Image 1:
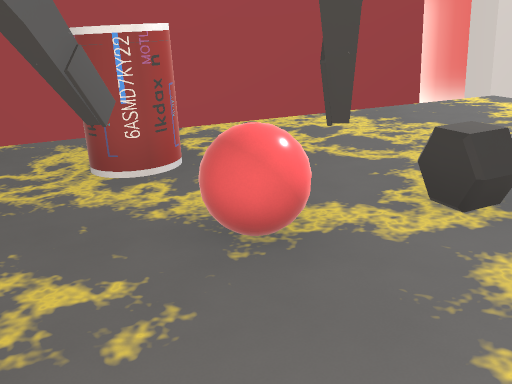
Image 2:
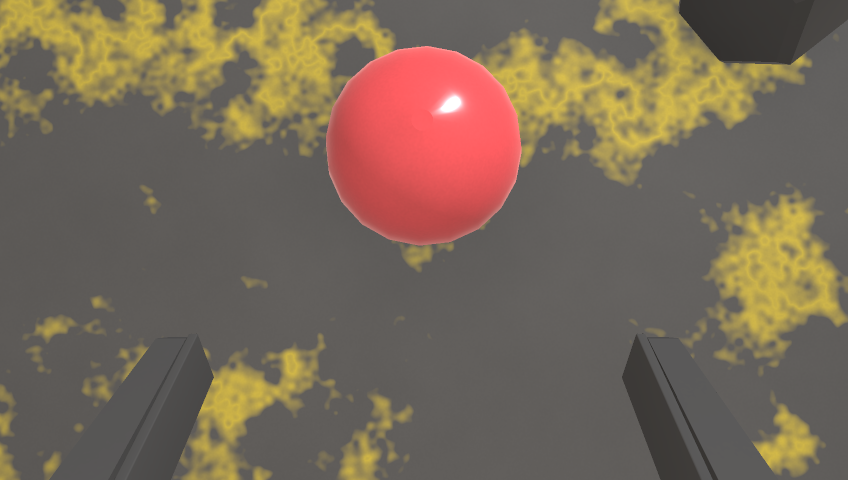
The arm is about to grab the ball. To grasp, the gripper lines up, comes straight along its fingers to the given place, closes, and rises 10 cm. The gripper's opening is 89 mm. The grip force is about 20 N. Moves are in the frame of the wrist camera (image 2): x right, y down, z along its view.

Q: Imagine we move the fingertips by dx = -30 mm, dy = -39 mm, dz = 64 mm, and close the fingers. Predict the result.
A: A finger hits the ball on the way in.

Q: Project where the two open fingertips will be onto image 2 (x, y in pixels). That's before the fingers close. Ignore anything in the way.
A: (197, 197) and (462, 196)

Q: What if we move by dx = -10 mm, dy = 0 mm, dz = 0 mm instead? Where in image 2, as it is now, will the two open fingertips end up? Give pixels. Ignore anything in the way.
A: (161, 355) and (582, 355)

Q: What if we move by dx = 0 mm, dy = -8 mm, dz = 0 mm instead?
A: (207, 315) and (627, 315)
